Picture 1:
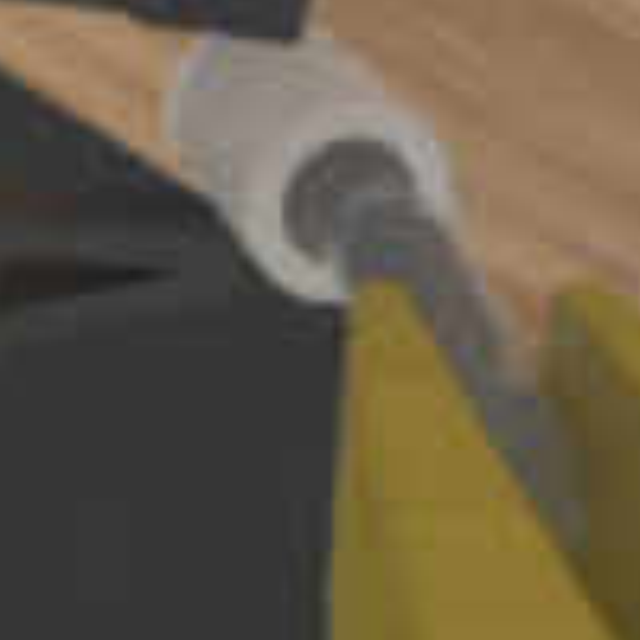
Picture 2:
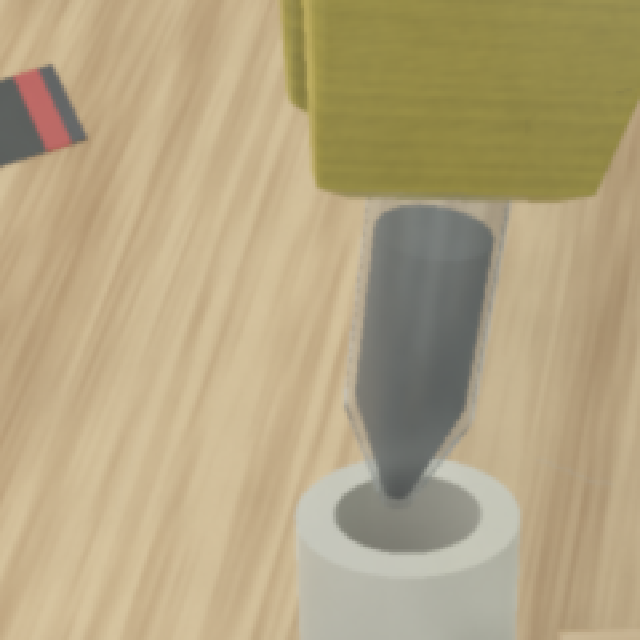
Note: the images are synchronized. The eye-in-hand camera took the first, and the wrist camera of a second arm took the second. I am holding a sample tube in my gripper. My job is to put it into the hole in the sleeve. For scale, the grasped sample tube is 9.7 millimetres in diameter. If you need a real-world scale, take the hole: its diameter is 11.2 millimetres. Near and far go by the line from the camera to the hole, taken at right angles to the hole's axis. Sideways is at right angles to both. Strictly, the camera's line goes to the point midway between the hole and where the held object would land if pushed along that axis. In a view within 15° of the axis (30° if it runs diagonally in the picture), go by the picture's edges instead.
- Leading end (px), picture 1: [369, 196]
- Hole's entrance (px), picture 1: [349, 203]
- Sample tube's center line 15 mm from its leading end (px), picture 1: [413, 294]
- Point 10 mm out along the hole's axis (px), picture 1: [397, 255]
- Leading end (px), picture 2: [395, 498]
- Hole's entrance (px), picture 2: [407, 512]
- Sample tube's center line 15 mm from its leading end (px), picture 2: [419, 333]
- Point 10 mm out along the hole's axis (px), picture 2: [408, 394]
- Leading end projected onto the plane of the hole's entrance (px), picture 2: [395, 502]
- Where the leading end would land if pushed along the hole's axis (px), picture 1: [368, 194]
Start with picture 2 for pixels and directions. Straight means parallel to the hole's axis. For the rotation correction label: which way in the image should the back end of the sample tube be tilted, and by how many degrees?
Left, 7°
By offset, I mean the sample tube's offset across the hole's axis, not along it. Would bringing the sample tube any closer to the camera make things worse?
No
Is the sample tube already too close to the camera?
No
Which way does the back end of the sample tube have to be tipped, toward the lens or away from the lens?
Away from the lens
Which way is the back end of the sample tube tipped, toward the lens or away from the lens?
Toward the lens
